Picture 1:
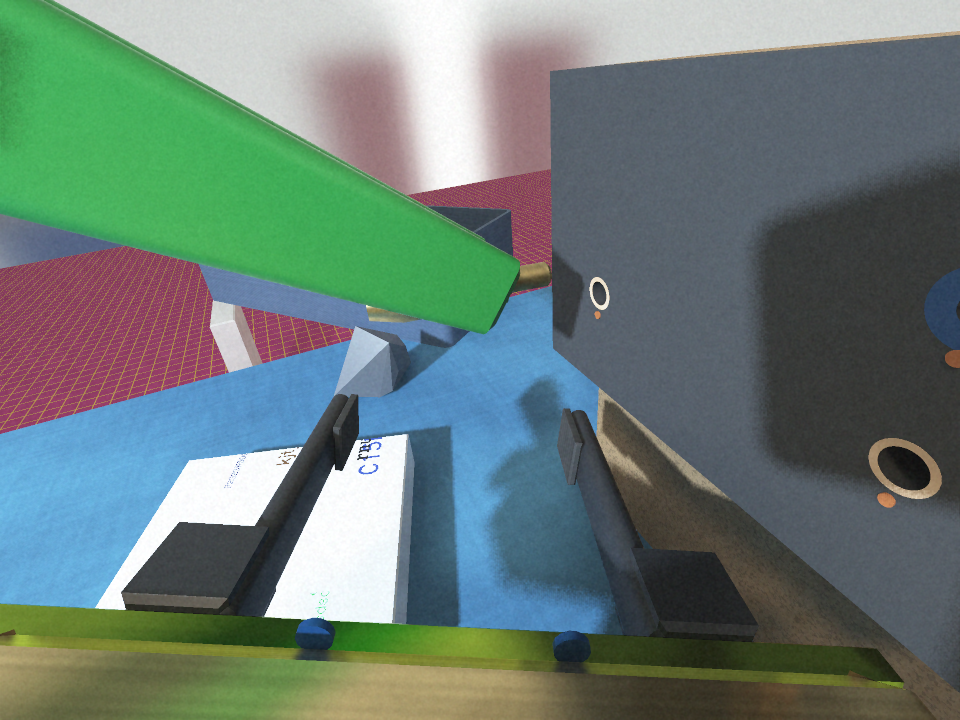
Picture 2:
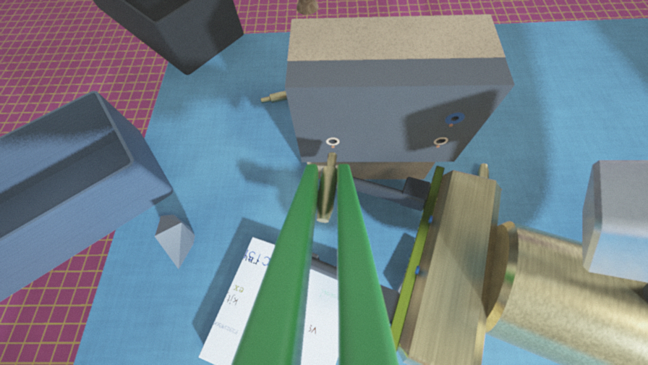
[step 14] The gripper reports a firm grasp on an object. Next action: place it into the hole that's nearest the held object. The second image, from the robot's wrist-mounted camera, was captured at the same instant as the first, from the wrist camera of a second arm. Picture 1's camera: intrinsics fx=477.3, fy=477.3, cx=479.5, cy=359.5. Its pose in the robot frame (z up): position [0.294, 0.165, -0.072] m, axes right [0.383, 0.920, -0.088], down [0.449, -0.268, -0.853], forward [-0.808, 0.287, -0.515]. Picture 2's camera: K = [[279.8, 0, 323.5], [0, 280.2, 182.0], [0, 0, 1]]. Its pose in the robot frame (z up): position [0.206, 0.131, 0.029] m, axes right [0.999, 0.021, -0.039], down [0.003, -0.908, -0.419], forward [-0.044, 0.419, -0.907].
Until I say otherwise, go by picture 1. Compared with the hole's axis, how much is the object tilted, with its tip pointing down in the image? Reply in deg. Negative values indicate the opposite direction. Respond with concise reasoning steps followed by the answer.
Tip at [548, 273]
30 mm back along its center line: [418, 297]
If it were straight, that would be at [422, 304]
The difference has a component of 8.8 px up in the image
At about 4.79 px/mm, that's 8.8 / 4.79 = 1.8 mm
Its tail end leans asin(1.8 / 30) = 3° that way, so its tip points down in the image
=> 3
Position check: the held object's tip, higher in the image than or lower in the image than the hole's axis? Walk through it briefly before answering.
Tip at [548, 273], hole at [599, 293]
Gap along the axis ≈ 14.0 mm
Pushed straight in, it lands at [601, 260]
Its miss has a component of 31.6 px up in the image
Scale that way ≈ 4.21 px/mm
Offset = 31.6 / 4.21 = 7.5 mm
=> Higher
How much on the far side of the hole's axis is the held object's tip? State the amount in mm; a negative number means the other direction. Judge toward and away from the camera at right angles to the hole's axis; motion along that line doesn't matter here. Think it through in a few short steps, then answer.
Picture 1: tip at [548, 273], hole at [599, 293]
Picture 2: tip at [332, 153], hole at [332, 141]
Let g be the gap along the axis, d the offset away from picture 1's camera, and s the offset downward in picture 1
s ≈ -7.5 mm
In picture 1 it looks 9.7 mm out along the axis: 0.85 g + 0.53 d + 0.02 s = 9.7
In picture 2 it looks 0.0 mm across the axis (right is positive): -0.89 d + 0.46 s = 0.0
Solving: g = 14.0 mm, d = -3.9 mm
=> -3.9
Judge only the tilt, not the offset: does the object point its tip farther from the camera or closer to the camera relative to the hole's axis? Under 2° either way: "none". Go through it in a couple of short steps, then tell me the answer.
If it were straight, the object would be seen about 63° from end-on
It's seen about 69° from end-on
Its tail end leans 69 - 63 = 6° farther from the camera, so its tip points closer to the camera
=> Closer
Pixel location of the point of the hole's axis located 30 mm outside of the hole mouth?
[486, 323]
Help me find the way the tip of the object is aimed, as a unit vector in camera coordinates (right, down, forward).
[0.96, -0.20, 0.19]
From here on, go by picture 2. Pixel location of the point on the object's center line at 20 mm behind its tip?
[328, 184]
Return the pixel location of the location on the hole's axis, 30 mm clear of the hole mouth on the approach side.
[332, 184]
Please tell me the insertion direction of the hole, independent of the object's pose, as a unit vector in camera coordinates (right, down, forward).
[0.02, -0.91, 0.42]
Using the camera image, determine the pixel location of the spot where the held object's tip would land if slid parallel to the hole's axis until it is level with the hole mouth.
[332, 133]
